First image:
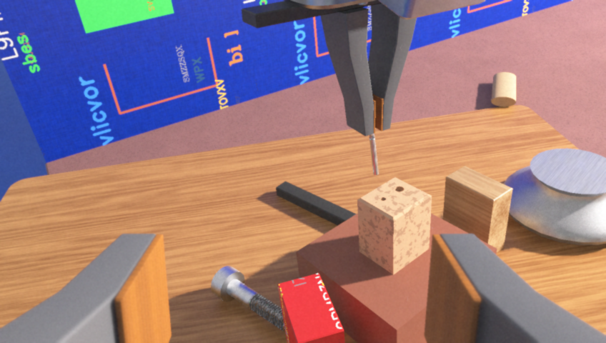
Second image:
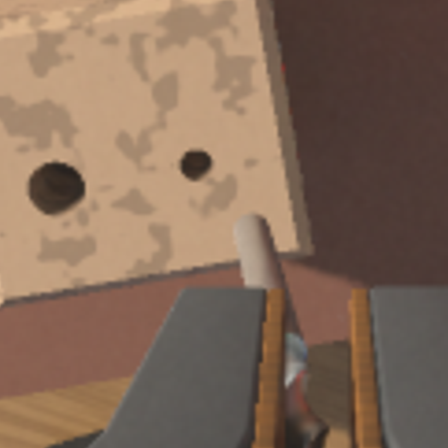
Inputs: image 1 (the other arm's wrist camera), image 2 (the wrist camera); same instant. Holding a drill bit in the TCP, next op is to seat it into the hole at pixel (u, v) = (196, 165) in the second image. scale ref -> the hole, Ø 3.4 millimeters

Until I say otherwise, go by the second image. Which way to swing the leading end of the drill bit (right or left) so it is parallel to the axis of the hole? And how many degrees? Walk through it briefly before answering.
Leading end at x=251, y=229
30 mm back along its center line: x=294, y=394
If it were straight, that would be at x=256, y=391
The difference has a component of 38.8 px right
At about 15.98 px/mm, that's 38.8 / 15.98 = 2.4 mm
Its rear end leans asin(2.4 / 30) = 5° that way, so its leading end points left
Final answer: 5° right
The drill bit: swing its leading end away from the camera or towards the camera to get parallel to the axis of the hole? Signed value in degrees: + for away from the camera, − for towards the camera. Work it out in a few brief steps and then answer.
If it were straight, the drill bit would be seen about 20° from end-on
It's seen about 21° from end-on
Its rear end leans 21 - 20 = 1° away from the camera, so its leading end points towards the camera
Final answer: 1
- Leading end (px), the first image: x=376, y=174
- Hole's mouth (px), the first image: x=383, y=199
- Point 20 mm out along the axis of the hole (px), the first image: x=383, y=171
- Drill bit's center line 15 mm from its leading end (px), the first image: x=373, y=152
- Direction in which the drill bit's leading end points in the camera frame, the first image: [0.17, 0.81, 0.56]
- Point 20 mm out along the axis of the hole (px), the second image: x=189, y=233
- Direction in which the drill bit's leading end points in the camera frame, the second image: [-0.14, -0.27, 0.95]
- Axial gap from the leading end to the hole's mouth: 20.5 mm
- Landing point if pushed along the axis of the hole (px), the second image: x=249, y=160
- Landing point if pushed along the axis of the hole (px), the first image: x=376, y=202
